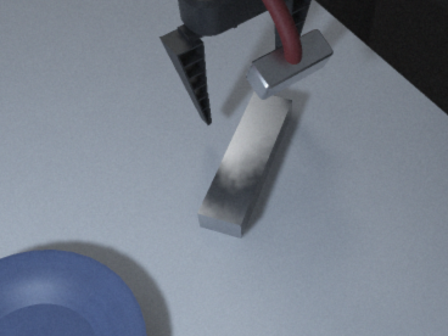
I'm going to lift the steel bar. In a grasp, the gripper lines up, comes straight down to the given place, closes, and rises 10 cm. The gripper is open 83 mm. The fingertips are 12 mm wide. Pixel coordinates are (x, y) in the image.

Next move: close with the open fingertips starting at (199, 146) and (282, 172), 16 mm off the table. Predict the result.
It's held firmly, and lifts cleanly.
